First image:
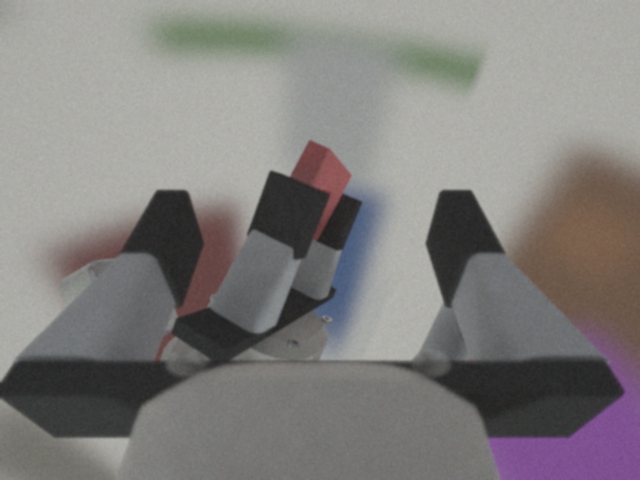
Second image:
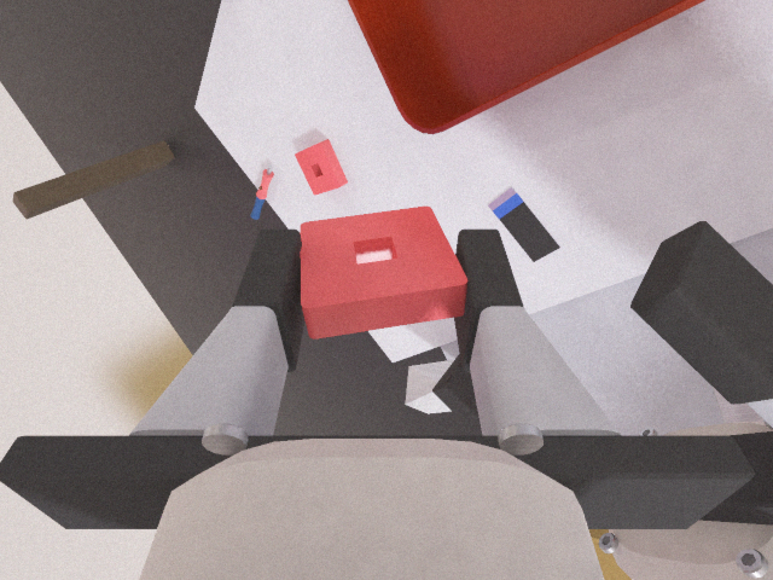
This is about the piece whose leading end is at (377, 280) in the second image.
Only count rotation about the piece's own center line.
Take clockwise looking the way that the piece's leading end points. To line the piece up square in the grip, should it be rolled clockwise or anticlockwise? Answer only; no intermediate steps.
Clockwise

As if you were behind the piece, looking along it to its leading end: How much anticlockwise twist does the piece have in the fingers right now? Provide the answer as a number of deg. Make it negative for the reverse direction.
9

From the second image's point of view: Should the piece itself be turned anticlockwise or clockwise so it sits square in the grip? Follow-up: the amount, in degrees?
9° clockwise
